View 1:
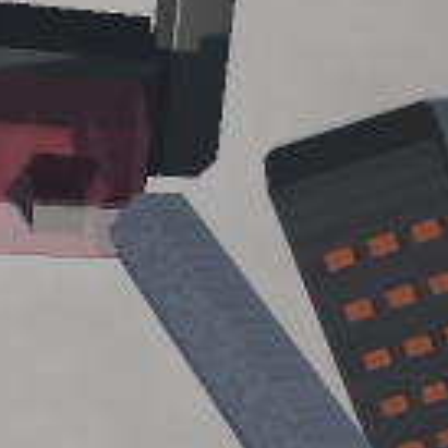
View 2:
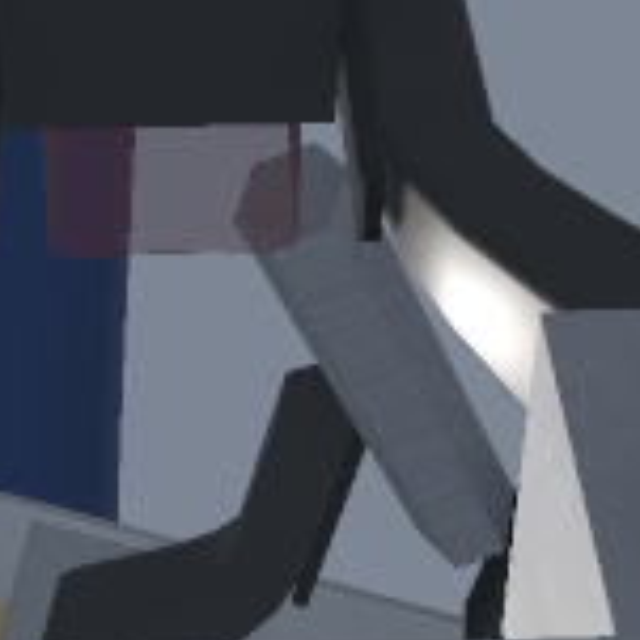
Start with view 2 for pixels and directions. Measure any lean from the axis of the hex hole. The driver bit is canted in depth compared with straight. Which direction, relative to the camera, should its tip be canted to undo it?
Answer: Away from the camera
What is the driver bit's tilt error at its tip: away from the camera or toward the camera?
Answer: The tip is off by 6° toward the camera.
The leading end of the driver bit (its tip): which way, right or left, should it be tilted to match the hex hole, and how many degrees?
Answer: Right, 19°
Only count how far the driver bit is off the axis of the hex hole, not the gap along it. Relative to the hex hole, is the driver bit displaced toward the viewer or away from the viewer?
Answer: Away from the viewer
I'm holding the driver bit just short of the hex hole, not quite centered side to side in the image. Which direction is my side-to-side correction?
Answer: Leftward.
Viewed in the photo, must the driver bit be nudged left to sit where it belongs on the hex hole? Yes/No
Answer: Yes
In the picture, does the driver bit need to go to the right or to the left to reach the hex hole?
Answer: It needs to go to the left.
